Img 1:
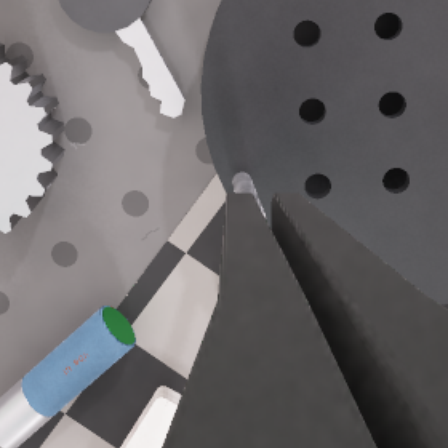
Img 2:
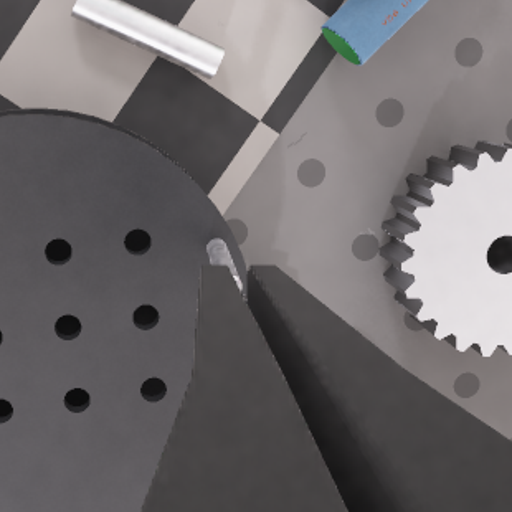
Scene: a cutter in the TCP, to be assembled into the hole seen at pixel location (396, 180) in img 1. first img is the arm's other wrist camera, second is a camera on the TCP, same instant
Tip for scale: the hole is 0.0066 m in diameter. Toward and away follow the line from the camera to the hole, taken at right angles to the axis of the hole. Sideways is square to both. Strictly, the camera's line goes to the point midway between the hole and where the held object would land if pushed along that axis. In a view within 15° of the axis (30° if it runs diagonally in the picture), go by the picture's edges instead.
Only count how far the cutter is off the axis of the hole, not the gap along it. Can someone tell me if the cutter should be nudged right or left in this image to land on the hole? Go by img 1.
It should be nudged right.
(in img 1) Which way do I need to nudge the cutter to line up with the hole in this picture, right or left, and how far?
Right, 35.8 mm
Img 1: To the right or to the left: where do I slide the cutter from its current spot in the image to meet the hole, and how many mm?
To the right, 35.8 mm
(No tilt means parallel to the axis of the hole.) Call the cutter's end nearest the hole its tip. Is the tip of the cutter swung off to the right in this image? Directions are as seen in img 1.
No.
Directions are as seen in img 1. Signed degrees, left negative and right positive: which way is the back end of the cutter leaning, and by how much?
+5°
